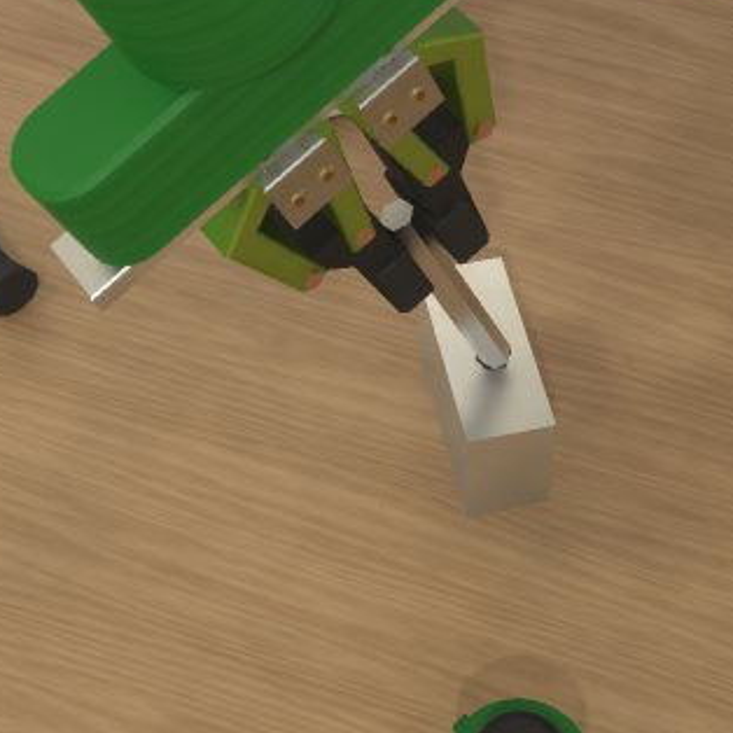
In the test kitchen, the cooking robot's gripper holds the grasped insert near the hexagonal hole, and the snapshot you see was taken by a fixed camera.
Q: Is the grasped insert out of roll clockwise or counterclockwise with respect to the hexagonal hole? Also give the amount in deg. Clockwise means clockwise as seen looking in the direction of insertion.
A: Counterclockwise, 3°

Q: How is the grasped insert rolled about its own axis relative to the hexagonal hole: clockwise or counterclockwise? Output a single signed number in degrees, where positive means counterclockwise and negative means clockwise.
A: +3
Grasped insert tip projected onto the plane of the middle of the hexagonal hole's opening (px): (496,364)
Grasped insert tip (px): (496,354)

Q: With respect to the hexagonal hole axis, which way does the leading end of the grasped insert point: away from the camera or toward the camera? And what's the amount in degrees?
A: Away, 10°

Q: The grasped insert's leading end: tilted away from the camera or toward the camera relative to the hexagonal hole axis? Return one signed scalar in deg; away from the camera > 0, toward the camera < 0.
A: +10
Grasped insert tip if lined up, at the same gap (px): (493,346)
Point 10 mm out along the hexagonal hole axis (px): (493,334)
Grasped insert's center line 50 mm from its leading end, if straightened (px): (501,236)

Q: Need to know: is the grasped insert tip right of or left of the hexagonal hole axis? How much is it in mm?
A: Right, 1 mm
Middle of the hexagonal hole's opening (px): (492,355)
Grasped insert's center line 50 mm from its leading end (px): (434,267)

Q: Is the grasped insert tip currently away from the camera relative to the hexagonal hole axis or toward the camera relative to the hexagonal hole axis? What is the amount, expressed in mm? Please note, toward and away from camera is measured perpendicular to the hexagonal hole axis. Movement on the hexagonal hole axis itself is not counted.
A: Toward, 3 mm

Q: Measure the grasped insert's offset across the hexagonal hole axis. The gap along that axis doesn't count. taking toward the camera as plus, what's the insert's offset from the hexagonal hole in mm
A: +3 mm
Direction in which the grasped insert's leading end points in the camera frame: [0.34, 0.43, 0.84]

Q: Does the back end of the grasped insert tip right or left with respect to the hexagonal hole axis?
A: Left

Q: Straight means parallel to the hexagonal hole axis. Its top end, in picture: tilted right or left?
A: left
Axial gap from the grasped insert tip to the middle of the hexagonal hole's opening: 5 mm
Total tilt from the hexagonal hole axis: 21°
